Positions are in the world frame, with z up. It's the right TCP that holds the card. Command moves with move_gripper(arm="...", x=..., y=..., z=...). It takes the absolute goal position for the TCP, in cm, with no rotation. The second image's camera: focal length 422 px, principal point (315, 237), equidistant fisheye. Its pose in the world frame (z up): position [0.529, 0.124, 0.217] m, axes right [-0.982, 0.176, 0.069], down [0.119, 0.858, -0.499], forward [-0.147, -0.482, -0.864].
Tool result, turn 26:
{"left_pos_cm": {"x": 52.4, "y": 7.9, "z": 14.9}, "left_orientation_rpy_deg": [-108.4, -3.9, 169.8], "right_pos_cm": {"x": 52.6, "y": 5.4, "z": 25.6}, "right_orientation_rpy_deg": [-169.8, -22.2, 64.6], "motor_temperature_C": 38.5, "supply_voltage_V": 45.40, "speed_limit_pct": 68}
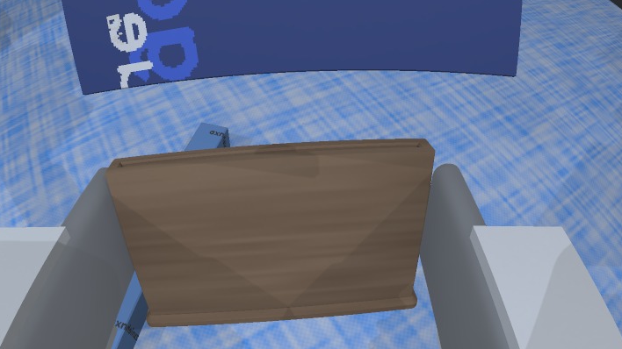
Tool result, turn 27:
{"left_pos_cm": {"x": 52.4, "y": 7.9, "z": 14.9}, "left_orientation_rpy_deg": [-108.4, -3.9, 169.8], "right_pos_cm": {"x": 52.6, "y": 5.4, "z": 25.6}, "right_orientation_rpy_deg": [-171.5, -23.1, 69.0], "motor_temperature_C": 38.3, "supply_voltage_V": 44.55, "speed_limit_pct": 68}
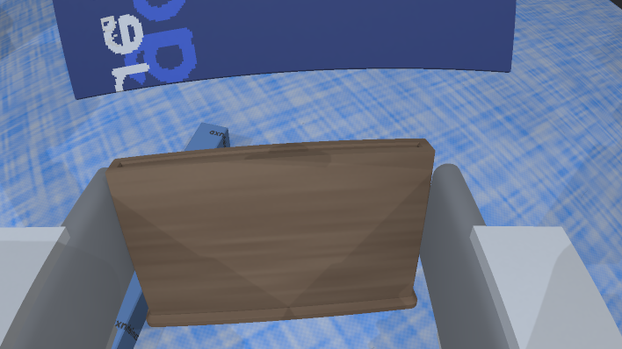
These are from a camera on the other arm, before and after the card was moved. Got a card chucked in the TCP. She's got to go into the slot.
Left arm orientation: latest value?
[-108.4, -3.9, 169.8]
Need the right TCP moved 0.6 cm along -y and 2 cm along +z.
move_gripper(arm="right", x=52.6, y=4.8, z=27.6)
